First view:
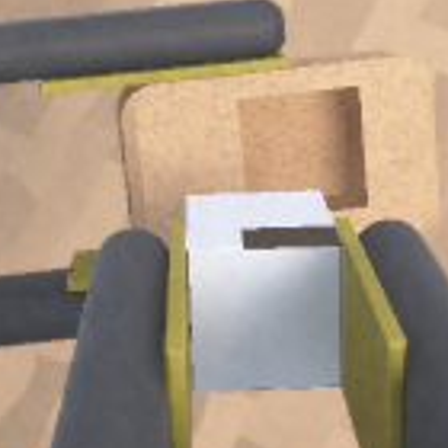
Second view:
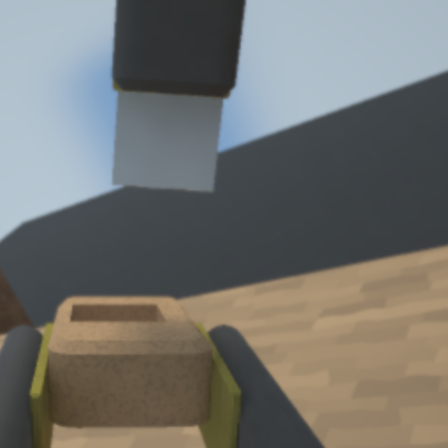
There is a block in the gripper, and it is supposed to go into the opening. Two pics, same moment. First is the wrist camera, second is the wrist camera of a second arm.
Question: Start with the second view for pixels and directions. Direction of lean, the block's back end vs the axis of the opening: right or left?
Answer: right

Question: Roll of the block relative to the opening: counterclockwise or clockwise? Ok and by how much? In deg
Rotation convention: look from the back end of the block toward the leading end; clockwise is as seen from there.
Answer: clockwise, 3.7°

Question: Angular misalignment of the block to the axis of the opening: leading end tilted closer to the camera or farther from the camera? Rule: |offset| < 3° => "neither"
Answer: farther

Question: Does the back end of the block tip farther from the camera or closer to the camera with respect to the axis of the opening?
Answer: closer

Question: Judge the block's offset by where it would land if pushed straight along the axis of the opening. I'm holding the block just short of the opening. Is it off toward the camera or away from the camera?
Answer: It's off toward the camera.

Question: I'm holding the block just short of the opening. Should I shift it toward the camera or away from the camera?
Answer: I should shift it away from the camera.

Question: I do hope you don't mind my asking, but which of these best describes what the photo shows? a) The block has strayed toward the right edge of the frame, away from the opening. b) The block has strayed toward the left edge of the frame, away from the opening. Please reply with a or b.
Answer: a

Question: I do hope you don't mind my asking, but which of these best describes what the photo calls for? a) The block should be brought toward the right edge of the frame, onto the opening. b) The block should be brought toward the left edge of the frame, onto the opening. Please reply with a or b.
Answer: b

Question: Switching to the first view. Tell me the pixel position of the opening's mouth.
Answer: (303, 154)

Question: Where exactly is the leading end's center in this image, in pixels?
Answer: (254, 255)

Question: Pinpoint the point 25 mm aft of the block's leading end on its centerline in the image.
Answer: (265, 319)

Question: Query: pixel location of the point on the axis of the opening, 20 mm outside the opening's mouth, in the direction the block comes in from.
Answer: (332, 175)

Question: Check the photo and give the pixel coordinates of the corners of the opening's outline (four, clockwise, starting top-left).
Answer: (236, 100), (359, 85), (368, 206), (248, 222)

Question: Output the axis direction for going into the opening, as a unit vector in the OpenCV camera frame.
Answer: [-0.18, -0.22, 0.96]

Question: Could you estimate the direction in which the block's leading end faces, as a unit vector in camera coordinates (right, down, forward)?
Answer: [-0.06, -0.29, 0.96]

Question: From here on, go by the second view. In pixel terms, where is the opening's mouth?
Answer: (116, 312)

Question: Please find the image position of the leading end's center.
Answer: (160, 182)

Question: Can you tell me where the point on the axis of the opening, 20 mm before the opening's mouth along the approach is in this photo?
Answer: (116, 226)

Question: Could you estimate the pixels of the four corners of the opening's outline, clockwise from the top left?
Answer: (72, 304), (156, 304), (166, 321), (69, 322)

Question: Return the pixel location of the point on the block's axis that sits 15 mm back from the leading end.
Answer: (167, 104)

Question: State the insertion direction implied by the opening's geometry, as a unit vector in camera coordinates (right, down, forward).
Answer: [0.00, 0.98, 0.21]

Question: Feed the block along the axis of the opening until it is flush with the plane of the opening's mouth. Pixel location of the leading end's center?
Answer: (157, 325)

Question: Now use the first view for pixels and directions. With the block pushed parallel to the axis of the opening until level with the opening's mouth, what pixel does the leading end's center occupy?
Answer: (224, 212)
